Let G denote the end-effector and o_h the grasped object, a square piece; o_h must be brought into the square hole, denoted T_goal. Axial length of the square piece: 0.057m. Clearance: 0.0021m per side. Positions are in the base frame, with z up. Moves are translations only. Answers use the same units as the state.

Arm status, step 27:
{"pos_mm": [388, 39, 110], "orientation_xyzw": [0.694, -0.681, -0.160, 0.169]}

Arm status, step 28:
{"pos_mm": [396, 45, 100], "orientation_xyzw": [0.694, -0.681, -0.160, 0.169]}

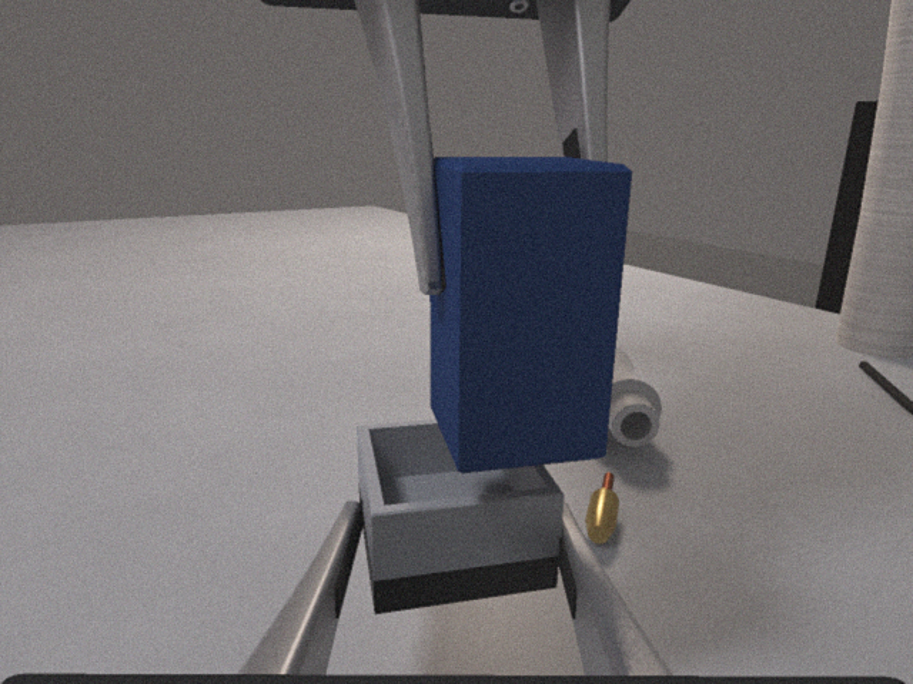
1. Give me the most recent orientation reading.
[0.694, -0.681, -0.160, 0.169]
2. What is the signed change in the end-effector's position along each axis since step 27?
[8, 6, -10]
